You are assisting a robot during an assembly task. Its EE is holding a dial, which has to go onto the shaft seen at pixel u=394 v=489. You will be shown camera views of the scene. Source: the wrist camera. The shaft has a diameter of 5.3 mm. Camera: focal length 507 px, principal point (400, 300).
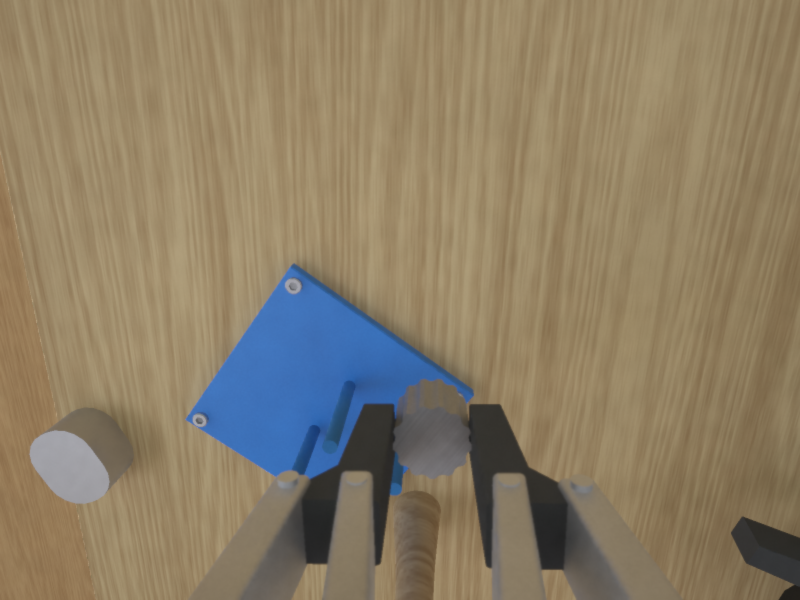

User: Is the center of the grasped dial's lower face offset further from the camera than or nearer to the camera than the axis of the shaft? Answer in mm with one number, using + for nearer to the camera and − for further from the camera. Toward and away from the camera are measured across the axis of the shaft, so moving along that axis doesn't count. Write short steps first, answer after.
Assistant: Leading end at (431, 411), shaft at (394, 489)
Gap along the axis ≈ 1.0 mm
Pushed straight on, it lands at (431, 409)
Its miss has a component of 81.8 px nearer to the camera
Scale that way ≈ 2.57 px/mm
Offset = 81.8 / 2.57 = 31.8 mm
Answer: 31.8

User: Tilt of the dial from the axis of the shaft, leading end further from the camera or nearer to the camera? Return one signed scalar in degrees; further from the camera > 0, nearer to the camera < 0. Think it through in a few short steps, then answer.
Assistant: If it were straight, the dial would be seen about 30° from end-on
It's seen about 26° from end-on
Its tail end leans 30 - 26 = 4° nearer to the camera, so its leading end points further from the camera
Answer: 4
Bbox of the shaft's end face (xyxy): [386, 482, 401, 495]
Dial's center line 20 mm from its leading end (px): (431, 442)
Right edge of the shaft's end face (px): (401, 489)
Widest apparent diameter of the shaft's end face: 15 px
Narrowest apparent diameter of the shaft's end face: 13 px
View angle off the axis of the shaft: 38°
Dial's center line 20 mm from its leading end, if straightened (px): (432, 446)
